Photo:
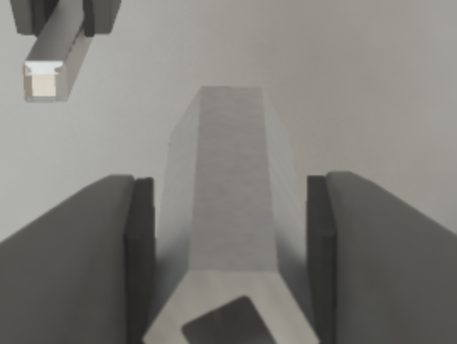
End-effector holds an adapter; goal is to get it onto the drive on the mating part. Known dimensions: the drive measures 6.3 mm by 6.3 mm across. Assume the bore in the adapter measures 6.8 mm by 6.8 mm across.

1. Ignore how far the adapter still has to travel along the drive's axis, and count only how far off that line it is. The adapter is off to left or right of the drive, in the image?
Right
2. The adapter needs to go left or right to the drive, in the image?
Left
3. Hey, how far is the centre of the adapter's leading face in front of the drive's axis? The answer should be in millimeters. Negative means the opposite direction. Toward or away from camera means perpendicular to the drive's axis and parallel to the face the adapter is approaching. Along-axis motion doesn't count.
7
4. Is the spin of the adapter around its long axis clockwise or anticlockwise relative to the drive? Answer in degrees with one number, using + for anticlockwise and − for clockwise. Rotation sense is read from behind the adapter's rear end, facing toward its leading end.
27.9
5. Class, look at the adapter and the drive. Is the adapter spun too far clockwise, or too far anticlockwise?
anticlockwise
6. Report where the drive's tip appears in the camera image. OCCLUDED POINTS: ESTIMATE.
(43, 85)
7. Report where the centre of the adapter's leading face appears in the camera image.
(230, 134)
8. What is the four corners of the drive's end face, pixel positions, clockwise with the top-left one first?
(24, 68), (60, 68), (62, 101), (26, 102)
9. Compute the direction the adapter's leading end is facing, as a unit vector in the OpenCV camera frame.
[-0.03, -0.26, 0.97]
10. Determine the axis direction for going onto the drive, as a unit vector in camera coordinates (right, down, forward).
[-0.03, -0.26, 0.97]
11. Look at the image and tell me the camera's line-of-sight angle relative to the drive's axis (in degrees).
20.4 deg
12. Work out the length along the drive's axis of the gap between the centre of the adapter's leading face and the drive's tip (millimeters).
22 mm
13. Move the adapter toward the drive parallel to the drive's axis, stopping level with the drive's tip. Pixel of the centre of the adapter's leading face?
(229, 80)
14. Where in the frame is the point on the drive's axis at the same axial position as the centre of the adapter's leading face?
(16, 140)
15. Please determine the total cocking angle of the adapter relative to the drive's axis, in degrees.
0.0 deg
